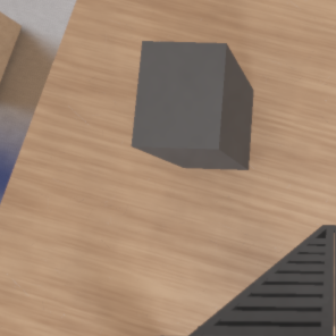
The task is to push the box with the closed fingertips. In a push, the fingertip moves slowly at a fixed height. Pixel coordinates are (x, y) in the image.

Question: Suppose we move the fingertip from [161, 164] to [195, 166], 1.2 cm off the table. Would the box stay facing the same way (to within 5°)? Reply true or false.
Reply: false
